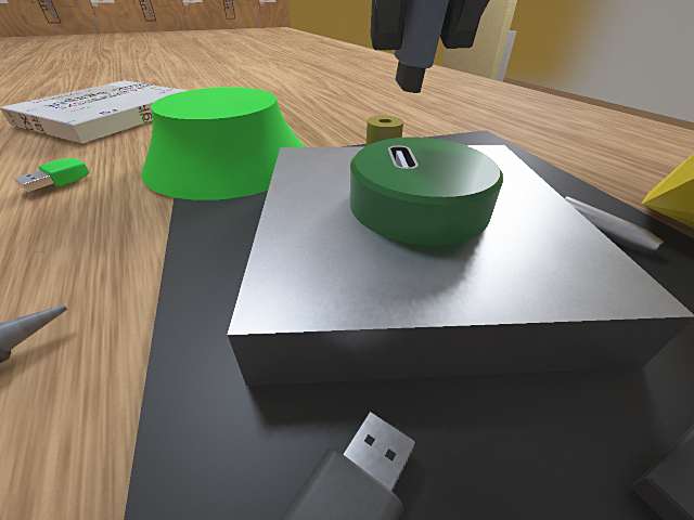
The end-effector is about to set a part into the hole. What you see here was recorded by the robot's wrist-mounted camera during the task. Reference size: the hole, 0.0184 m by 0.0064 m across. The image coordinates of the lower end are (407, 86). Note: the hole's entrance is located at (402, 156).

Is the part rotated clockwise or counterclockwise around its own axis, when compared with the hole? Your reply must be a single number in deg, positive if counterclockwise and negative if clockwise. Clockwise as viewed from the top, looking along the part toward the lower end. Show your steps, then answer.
Across its lower end, its midline runs from (398, 85) to (415, 87)
Matched to the hole, that would run from (398, 85) to (415, 87)
So it's rolled about 0°
Answer: 0

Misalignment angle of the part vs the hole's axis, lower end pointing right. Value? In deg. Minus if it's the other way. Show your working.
Lower end at (407, 86)
20 mm back along its center line: (422, 11)
If it were straight, that would be at (415, 10)
The difference has a component of 7.4 px right
At about 3.47 px/mm, that's 7.4 / 3.47 = 2.1 mm
Its top leans asin(2.1 / 20) = 6° that way, so its lower end points left
Answer: -6

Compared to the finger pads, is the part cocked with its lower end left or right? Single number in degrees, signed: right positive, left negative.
-8

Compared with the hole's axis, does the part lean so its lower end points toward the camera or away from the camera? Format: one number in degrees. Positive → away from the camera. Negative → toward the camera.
-1

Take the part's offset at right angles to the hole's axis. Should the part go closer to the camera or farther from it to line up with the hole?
Closer

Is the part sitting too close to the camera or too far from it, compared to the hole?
Too far
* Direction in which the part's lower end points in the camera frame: [-0.12, 0.77, 0.63]
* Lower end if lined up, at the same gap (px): (409, 92)
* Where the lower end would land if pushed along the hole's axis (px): (400, 148)
